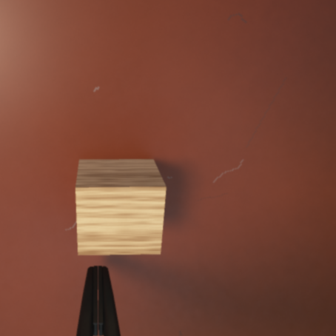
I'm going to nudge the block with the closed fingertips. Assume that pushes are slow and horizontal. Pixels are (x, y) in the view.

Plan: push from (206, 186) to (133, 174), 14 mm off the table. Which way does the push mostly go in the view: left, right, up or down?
left

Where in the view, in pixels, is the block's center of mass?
(117, 204)

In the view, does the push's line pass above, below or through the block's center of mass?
Above it

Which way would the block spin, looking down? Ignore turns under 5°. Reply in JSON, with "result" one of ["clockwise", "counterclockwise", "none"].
{"result": "counterclockwise"}
